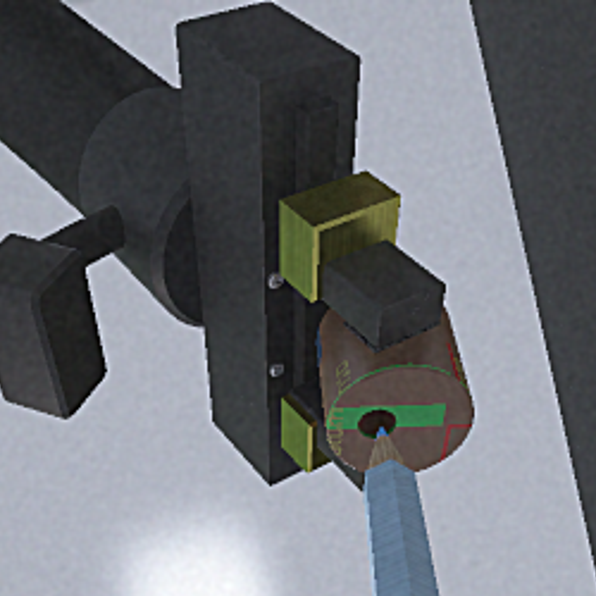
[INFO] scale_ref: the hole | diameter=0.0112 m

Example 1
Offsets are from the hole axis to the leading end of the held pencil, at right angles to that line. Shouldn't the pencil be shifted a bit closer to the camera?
No

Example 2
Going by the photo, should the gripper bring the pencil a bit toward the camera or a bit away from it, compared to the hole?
A bit away from the camera, 49.9 mm.

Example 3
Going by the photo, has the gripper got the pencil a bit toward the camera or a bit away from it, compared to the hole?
A bit toward the camera, 49.9 mm.

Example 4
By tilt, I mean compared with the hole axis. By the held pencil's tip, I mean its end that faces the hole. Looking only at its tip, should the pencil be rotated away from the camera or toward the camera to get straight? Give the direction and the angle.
Toward the camera, 19°

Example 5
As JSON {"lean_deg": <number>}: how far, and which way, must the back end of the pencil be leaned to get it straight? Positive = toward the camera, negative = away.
{"lean_deg": -19}

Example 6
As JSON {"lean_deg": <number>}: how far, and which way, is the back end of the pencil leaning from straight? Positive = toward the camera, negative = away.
{"lean_deg": 19}
